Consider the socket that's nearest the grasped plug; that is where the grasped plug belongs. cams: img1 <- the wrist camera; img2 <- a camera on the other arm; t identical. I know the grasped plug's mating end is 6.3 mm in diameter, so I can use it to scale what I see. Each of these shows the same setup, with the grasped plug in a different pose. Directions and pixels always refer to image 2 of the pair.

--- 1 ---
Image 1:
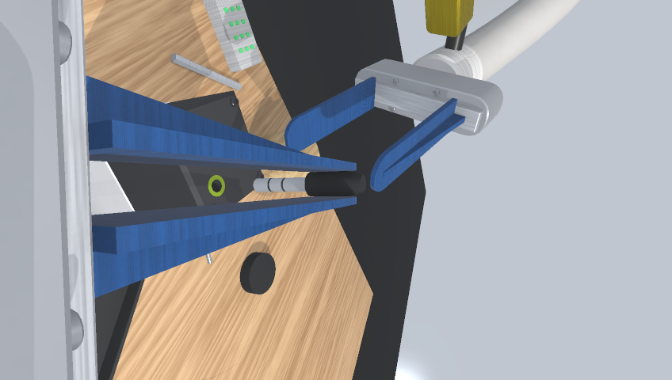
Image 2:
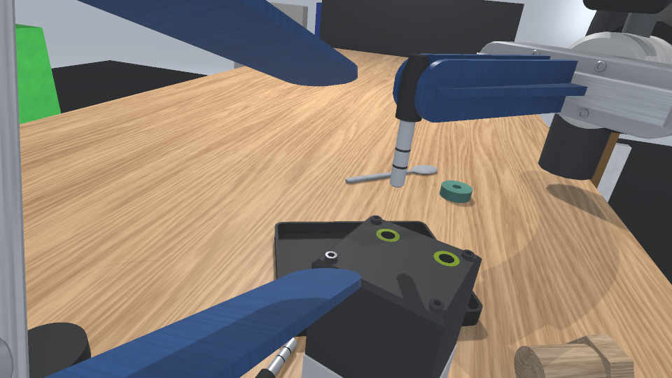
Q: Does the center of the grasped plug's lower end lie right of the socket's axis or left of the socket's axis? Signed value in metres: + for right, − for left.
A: 0.000

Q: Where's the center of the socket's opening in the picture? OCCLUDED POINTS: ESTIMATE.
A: (387, 235)

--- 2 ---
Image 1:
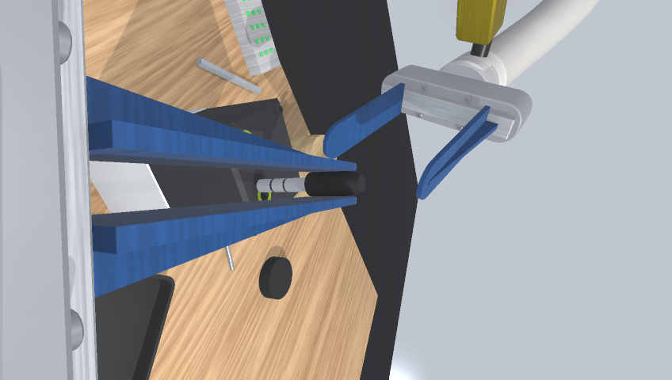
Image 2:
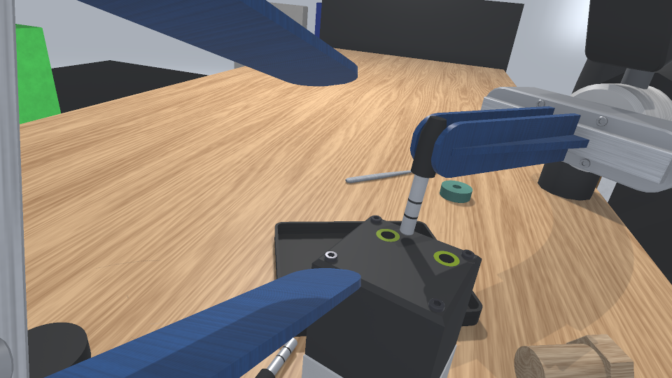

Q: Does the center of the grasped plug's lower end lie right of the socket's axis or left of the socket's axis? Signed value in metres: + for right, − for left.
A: 0.008

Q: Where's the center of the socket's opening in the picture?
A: (387, 235)

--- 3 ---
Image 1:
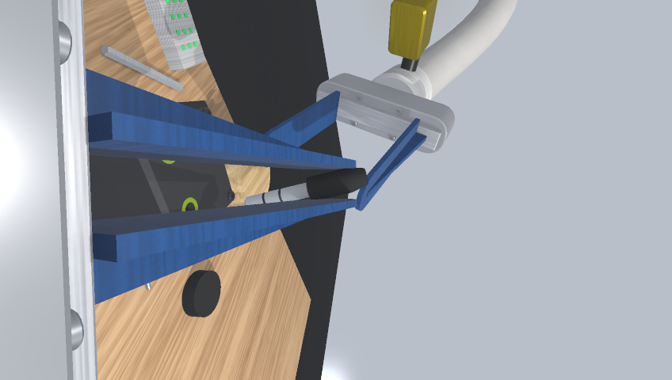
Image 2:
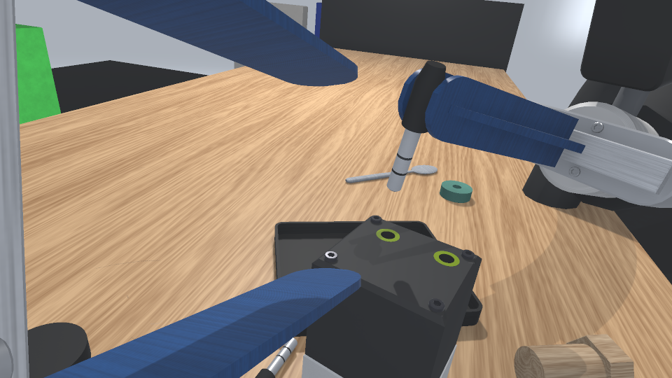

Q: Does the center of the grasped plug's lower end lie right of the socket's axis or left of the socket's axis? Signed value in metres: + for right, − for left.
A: -0.001

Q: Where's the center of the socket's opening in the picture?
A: (387, 235)

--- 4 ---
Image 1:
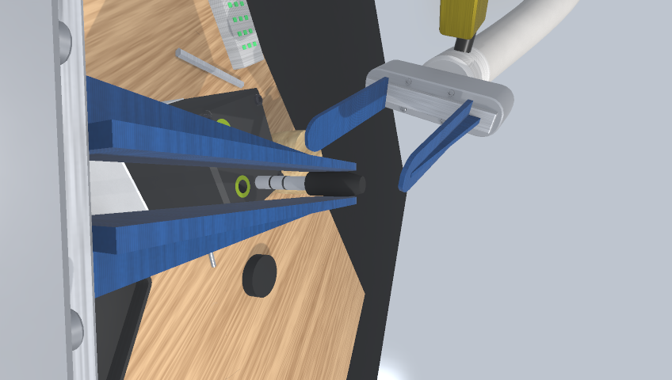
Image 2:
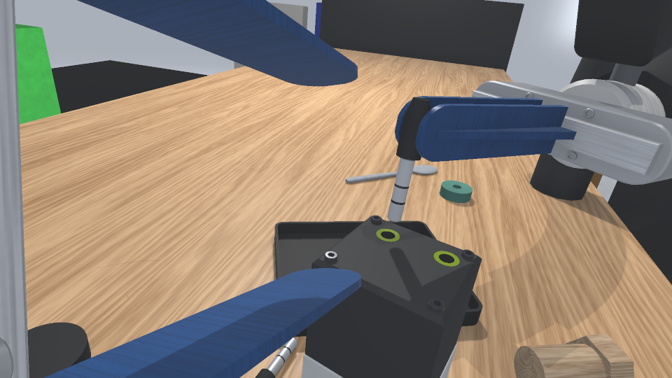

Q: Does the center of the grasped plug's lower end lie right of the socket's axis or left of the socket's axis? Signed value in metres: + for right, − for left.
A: 0.001

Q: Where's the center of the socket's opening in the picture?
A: (387, 235)

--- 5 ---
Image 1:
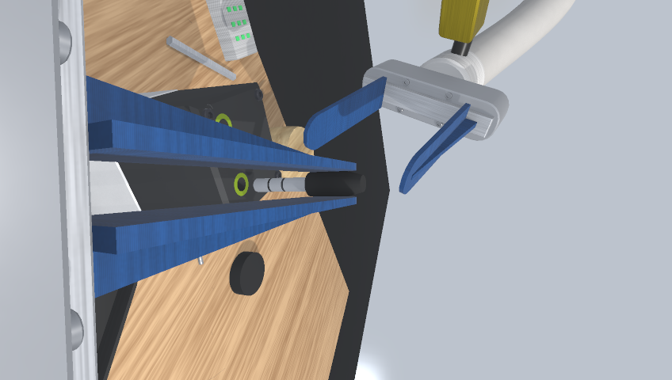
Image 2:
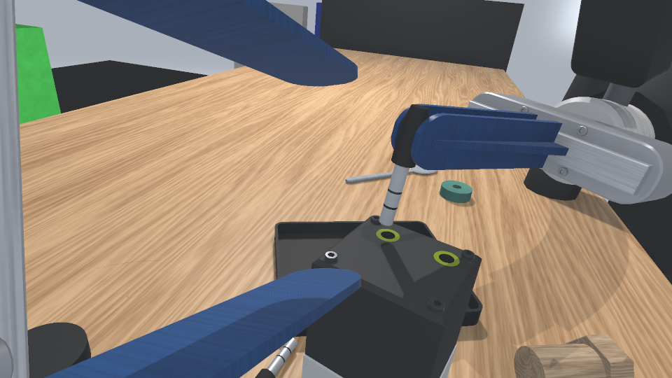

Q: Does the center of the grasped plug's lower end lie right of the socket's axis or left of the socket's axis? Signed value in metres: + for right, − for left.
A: -0.002

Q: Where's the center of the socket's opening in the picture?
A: (387, 235)

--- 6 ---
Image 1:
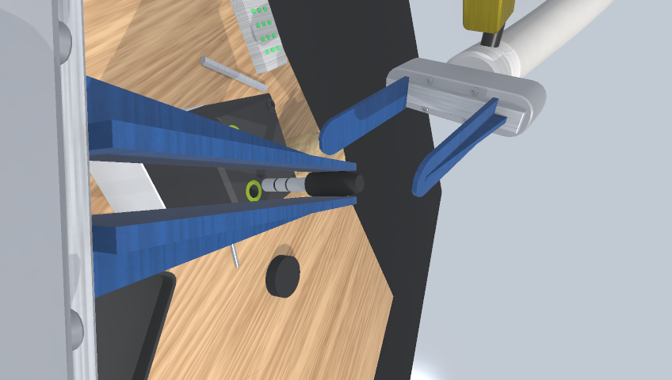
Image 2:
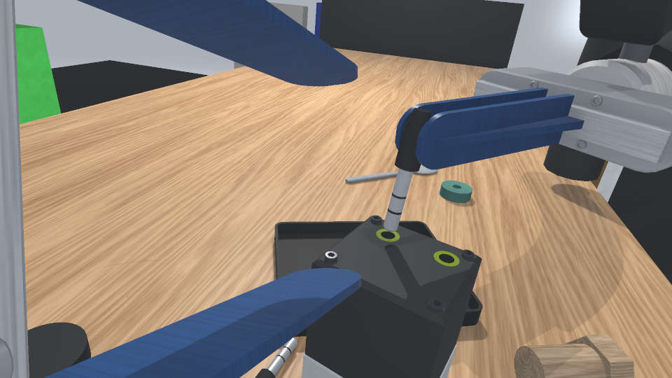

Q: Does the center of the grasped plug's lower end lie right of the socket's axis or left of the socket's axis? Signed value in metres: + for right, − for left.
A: 0.000

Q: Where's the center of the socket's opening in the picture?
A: (387, 235)
